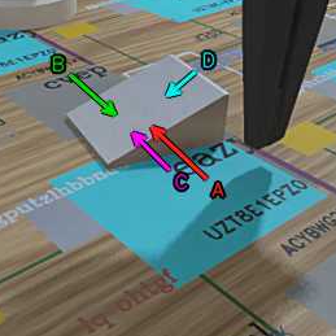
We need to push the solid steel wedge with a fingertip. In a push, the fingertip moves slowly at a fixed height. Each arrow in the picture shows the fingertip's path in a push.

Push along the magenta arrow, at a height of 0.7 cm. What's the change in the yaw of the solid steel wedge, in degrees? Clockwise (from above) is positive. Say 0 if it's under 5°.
14
